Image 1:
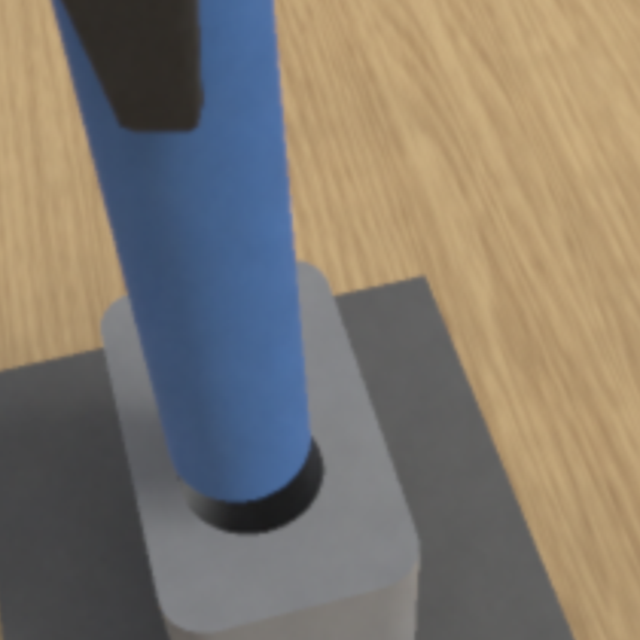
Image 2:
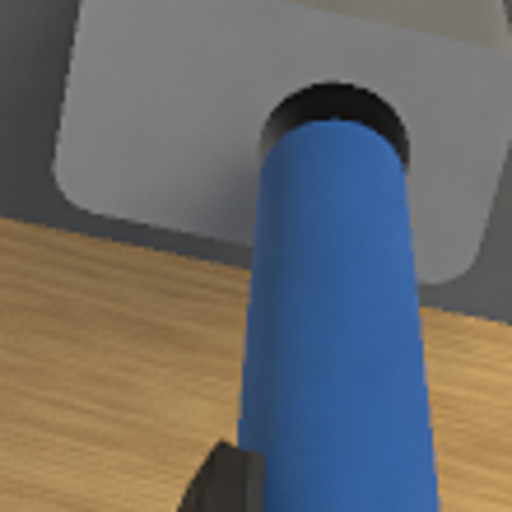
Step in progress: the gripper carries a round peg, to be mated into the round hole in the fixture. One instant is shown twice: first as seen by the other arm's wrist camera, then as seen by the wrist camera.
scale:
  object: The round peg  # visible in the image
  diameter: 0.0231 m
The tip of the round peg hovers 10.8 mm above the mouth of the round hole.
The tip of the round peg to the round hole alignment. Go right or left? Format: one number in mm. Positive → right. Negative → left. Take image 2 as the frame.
0

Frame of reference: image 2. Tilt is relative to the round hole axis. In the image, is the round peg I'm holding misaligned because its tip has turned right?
No
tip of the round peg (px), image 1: [239, 438]
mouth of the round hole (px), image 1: [251, 471]
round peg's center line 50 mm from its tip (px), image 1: [205, 240]
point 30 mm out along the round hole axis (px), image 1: [235, 365]
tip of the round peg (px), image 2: [332, 187]
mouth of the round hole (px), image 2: [333, 153]
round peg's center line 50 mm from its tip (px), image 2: [333, 355]
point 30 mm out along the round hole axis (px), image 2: [328, 234]
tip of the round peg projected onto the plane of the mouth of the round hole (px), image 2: [334, 160]
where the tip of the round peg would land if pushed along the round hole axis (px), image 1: [245, 474]
